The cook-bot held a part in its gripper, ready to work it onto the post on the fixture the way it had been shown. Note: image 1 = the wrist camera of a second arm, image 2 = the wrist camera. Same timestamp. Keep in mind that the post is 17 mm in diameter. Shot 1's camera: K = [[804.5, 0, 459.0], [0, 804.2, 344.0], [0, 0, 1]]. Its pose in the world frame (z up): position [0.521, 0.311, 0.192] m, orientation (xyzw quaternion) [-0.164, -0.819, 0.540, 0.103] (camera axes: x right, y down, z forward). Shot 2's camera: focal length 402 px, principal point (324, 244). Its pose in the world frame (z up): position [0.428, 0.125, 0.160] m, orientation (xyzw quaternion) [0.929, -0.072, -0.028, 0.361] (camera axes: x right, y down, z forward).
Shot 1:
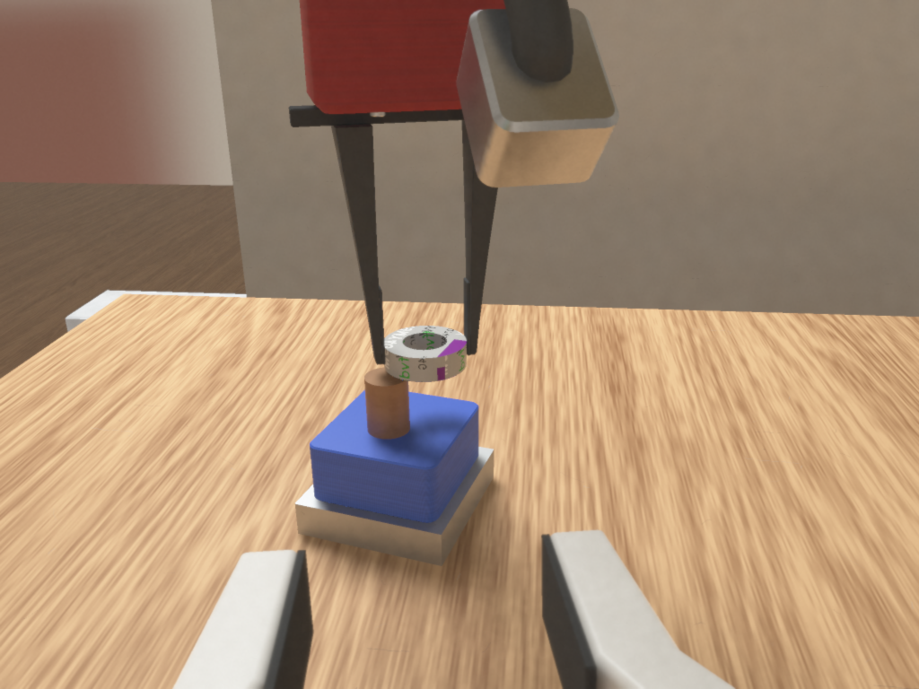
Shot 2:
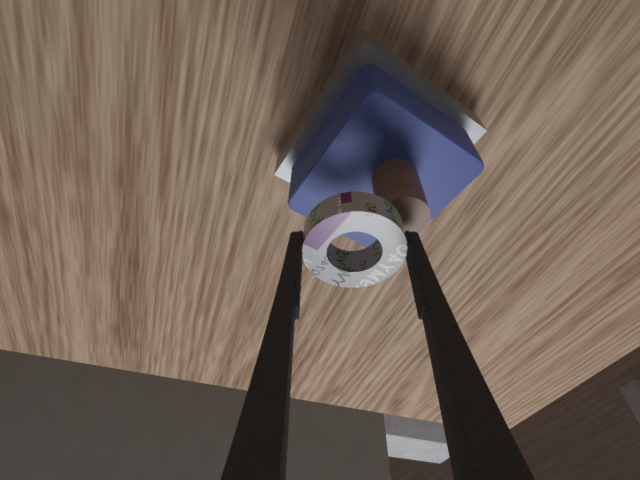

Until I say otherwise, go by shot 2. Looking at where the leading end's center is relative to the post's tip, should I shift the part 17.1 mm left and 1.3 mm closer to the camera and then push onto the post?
No. That move goes the wrong way. Move the part 17.1 mm right and 1.3 mm closer to the camera. Then slide it straight on.
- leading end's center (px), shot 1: (425, 364)
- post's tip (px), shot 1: (386, 376)
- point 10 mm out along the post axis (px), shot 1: (385, 352)
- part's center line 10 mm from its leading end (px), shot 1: (424, 341)
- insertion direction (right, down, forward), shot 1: [0.01, 0.92, 0.39]
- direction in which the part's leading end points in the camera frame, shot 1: [0.01, 0.92, 0.39]
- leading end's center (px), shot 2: (352, 231)
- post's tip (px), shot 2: (404, 218)
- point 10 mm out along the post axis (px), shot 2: (408, 239)
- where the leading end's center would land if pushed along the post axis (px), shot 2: (352, 229)
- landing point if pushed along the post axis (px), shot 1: (425, 366)
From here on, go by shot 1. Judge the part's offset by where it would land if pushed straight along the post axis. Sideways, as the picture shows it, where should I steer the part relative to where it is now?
Further left
